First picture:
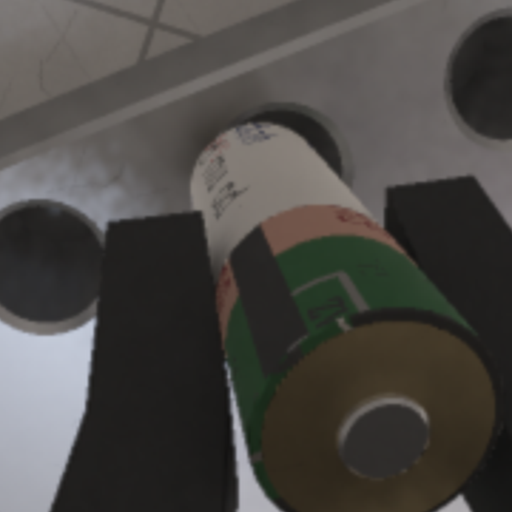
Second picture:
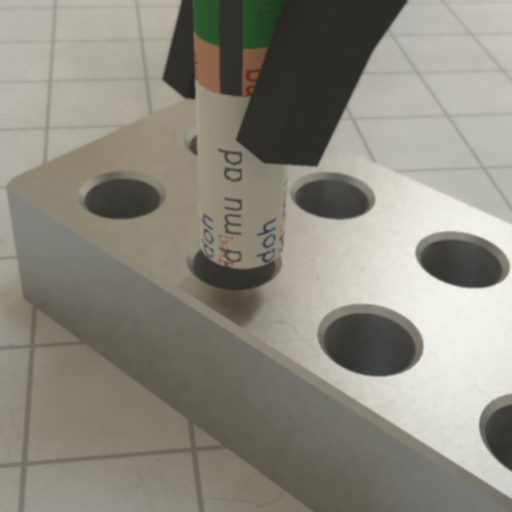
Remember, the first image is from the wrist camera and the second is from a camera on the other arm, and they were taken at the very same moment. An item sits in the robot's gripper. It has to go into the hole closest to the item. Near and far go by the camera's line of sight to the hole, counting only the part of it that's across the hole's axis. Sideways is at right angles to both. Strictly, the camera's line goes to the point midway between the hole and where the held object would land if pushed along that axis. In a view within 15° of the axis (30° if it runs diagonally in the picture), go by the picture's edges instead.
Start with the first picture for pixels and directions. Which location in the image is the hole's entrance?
[279, 176]

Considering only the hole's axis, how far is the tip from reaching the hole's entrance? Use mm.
7.4 mm

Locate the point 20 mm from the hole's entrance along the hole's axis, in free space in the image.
[303, 221]

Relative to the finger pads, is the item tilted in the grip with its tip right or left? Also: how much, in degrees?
Left, 1°

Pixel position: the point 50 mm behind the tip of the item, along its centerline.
[336, 342]

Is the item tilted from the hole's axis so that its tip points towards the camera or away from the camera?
Away

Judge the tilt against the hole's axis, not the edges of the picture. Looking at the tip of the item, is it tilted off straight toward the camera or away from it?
Away

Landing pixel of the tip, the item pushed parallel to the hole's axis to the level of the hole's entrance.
[251, 174]

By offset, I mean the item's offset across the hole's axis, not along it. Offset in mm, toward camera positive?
2.1 mm

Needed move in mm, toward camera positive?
-2.1 mm

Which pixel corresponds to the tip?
[257, 189]

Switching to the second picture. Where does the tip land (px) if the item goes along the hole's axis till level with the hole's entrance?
[240, 270]

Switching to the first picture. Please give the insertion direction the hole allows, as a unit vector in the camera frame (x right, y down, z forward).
[-0.06, -0.21, 0.98]

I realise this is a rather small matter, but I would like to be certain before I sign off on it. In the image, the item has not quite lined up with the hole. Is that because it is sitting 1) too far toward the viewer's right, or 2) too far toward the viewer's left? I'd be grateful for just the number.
2

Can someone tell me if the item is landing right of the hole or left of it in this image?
It's landing left of it.

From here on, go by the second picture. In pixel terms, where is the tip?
[242, 243]

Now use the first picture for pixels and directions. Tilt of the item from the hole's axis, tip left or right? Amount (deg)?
Left, 1°

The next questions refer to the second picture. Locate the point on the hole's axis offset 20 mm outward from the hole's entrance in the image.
[238, 184]

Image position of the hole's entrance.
[234, 259]

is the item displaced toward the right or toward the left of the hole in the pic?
toward the right

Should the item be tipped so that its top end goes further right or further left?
right

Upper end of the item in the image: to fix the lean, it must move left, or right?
right
